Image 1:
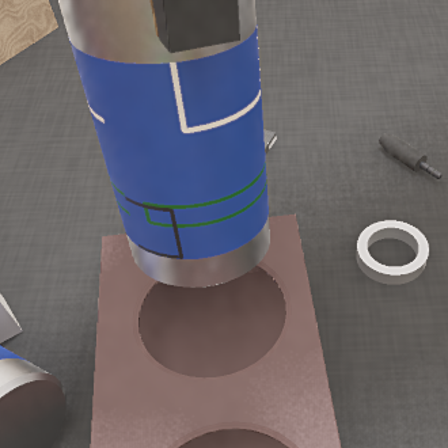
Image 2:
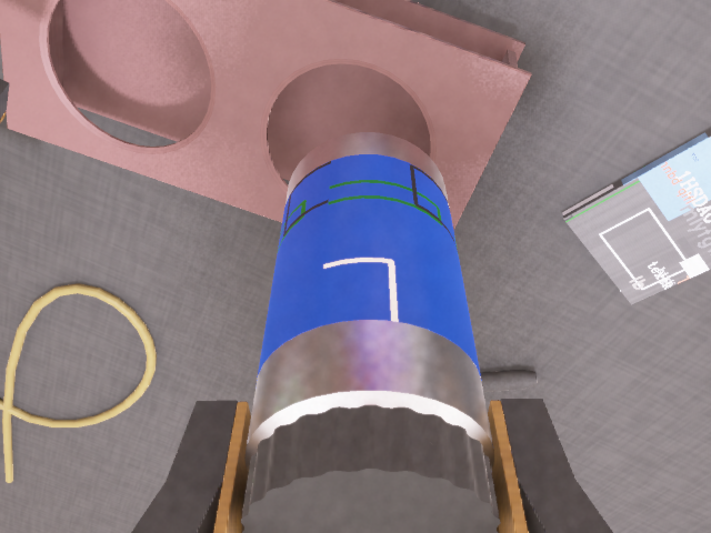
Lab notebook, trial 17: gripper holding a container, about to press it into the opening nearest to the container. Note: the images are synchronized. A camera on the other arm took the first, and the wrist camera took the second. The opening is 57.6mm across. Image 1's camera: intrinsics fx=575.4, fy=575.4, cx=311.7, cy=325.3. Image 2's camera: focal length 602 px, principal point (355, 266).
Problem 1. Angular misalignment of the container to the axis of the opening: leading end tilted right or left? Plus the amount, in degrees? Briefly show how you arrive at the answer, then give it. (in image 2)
Leading end at (366, 199)
50 mm back along its center line: (367, 314)
If it were straight, that would be at (337, 302)
The difference has a component of 33.3 px right
At about 4.0 px/mm, that's 33.3 / 4.0 = 8.3 mm
Its back end leans asin(8.3 / 50) = 10° that way, so its leading end points left
Answer: left, 10°
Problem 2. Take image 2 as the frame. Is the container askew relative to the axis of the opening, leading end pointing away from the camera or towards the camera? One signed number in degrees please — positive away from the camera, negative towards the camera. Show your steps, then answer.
Leading end at (366, 199)
50 mm back along its center line: (367, 314)
If it were straight, that would be at (337, 302)
The difference has a component of 4.7 px away from the camera
At about 2.99 px/mm, that's 4.7 / 2.99 = 1.6 mm
Its back end leans asin(1.6 / 50) = 2° that way, so its leading end points towards the camera
Answer: -2
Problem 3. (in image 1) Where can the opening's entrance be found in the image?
(212, 311)
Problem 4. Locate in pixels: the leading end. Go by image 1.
(202, 244)
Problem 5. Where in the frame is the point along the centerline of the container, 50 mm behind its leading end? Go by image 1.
(179, 113)
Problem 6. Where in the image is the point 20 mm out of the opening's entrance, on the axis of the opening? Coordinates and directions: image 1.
(204, 279)
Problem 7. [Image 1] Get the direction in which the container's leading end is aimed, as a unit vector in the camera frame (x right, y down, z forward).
[0.00, 0.68, 0.73]
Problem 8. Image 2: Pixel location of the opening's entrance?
(346, 148)
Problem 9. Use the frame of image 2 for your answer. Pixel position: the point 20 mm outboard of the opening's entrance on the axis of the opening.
(335, 176)
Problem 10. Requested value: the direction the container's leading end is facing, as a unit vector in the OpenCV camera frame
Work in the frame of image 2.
[0.01, -0.66, 0.75]
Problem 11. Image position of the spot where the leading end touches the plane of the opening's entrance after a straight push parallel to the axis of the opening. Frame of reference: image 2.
(377, 161)
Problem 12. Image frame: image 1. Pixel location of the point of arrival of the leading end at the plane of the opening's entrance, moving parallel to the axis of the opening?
(212, 287)
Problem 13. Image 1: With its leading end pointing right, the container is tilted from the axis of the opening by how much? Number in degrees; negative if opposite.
-3
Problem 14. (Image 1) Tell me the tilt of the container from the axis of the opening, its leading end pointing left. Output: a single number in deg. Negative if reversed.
+3
